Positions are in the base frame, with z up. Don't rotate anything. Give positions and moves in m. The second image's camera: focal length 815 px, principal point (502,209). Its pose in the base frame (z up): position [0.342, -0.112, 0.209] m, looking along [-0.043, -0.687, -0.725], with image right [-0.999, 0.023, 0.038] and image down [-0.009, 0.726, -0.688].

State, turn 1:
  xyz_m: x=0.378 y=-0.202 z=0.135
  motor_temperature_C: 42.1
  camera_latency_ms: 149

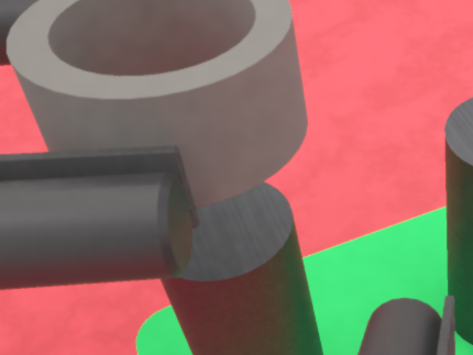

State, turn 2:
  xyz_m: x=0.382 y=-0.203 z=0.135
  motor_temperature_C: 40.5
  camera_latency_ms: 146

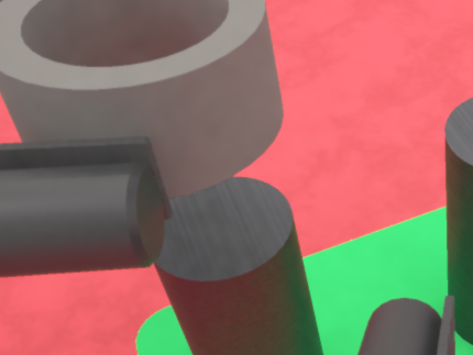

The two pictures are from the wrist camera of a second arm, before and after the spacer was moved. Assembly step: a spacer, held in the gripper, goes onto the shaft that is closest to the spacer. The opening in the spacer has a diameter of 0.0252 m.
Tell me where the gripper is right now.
x=0.382 y=-0.203 z=0.135
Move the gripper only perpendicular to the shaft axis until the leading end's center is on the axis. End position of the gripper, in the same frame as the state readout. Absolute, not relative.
x=0.380 y=-0.206 z=0.135
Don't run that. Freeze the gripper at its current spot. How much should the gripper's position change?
x=0.000 y=0.000 z=0.000
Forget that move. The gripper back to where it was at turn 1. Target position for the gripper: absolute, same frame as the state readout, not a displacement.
x=0.378 y=-0.202 z=0.135
